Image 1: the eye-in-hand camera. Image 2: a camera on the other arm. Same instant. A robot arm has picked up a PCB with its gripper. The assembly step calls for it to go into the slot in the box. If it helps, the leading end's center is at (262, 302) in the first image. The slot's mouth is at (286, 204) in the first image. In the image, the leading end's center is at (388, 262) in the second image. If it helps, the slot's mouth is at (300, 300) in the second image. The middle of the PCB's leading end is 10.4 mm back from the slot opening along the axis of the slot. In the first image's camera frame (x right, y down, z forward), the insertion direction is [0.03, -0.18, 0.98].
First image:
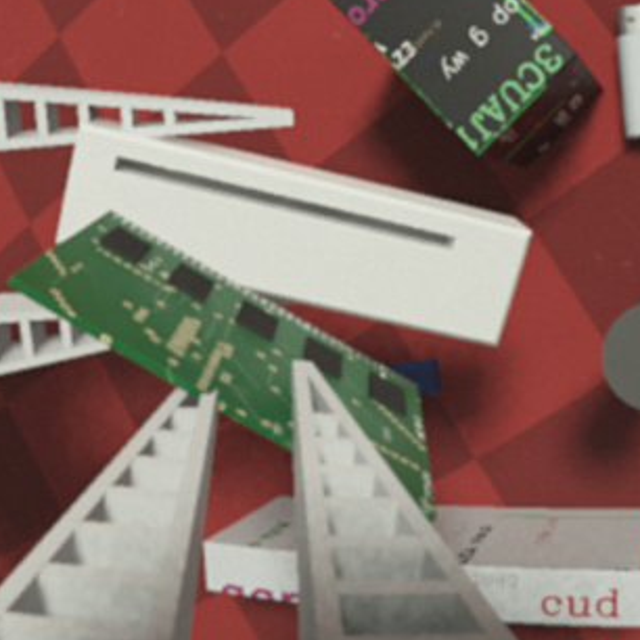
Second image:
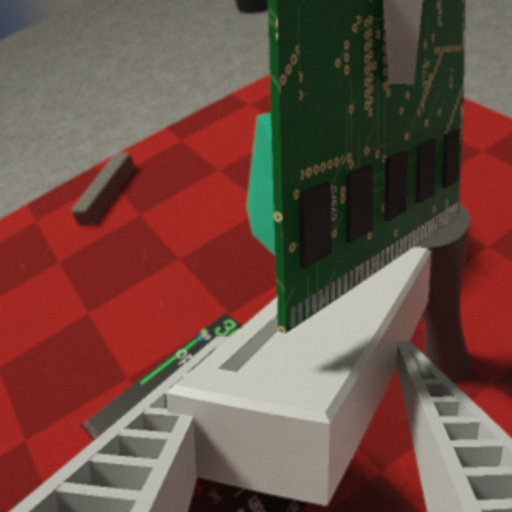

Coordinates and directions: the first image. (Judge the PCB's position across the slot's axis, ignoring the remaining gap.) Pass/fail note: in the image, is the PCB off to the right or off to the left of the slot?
Off to the left

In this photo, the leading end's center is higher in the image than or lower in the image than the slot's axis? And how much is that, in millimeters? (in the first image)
18.0 mm lower

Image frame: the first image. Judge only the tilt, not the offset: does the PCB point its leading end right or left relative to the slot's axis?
Right

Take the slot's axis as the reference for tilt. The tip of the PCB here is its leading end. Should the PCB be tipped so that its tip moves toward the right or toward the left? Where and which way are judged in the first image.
Its tip should move toward the left.

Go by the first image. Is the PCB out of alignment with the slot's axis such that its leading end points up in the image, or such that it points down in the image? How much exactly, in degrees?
1° down

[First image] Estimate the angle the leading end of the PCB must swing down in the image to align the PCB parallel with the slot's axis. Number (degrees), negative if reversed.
-1

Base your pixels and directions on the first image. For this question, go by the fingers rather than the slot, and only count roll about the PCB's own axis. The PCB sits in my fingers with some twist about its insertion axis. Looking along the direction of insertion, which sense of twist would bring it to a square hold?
Counterclockwise

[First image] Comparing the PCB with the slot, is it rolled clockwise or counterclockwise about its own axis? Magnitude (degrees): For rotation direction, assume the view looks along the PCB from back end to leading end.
16° clockwise

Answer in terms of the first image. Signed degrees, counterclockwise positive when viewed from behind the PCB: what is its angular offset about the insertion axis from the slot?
-16

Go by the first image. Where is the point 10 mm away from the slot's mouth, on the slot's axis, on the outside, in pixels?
(287, 214)

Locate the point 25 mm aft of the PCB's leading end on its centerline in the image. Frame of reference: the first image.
(247, 341)

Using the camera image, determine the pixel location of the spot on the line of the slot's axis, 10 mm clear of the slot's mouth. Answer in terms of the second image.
(300, 255)

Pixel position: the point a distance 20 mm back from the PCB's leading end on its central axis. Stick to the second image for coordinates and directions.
(390, 164)

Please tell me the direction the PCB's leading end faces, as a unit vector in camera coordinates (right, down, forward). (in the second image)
[0.02, 0.95, 0.30]

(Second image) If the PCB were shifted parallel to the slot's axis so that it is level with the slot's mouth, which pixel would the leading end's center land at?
(386, 311)

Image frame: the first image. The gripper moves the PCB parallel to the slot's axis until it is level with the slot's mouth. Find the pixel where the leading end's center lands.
(263, 287)

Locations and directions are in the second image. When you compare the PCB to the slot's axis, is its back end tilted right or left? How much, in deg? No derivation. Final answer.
1° left
